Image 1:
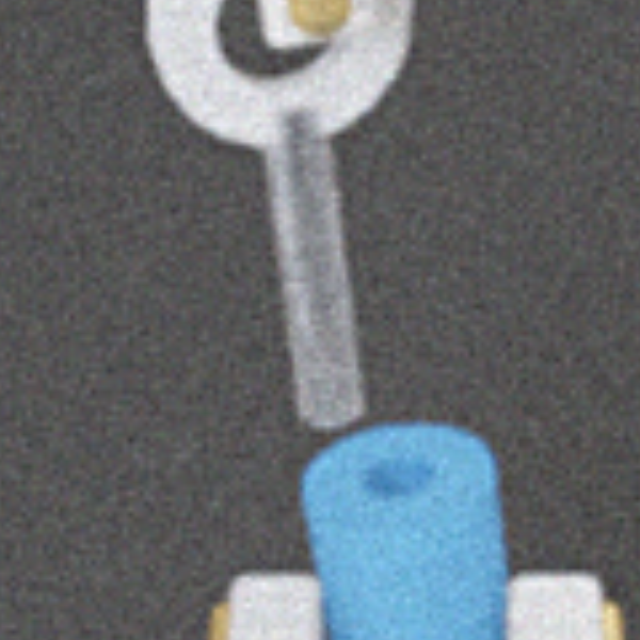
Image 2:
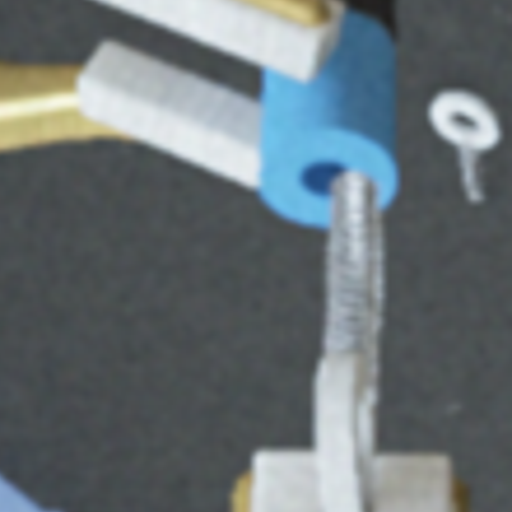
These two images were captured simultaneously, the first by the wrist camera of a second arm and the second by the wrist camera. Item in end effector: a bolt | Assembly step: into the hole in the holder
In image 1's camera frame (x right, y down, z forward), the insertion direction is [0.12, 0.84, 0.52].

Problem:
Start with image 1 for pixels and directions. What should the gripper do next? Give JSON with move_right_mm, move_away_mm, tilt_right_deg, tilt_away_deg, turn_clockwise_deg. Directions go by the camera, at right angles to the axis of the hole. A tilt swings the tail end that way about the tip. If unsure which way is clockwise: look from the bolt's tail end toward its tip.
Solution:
{"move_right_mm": 4.3, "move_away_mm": -3.1, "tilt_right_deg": -2, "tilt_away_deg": 0, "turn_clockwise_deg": 0}
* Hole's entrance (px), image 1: (398, 476)
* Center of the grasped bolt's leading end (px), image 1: (332, 411)
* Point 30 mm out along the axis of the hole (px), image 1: (343, 117)
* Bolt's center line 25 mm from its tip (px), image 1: (292, 111)
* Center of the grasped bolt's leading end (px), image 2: (355, 186)
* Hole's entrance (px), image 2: (326, 179)
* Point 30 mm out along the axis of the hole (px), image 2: (316, 409)
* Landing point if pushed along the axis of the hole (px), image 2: (356, 152)
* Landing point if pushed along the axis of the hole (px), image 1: (341, 464)
